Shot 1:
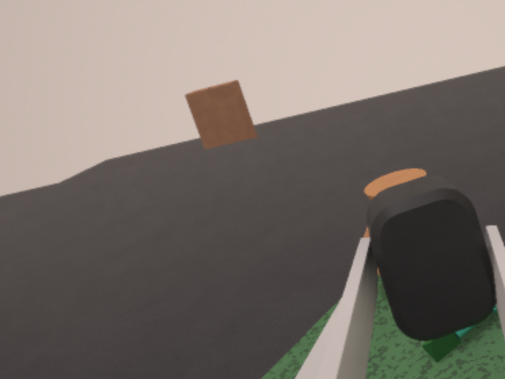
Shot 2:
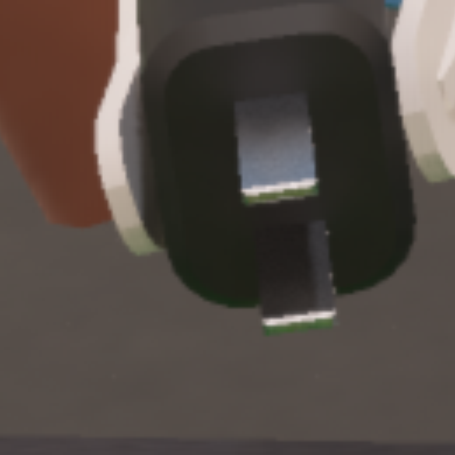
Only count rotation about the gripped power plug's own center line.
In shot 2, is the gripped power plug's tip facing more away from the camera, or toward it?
toward

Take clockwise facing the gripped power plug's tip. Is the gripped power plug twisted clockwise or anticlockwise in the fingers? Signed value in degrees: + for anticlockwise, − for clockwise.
-11

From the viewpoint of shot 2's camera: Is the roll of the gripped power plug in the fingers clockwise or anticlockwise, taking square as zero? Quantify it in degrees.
clockwise, 11 degrees
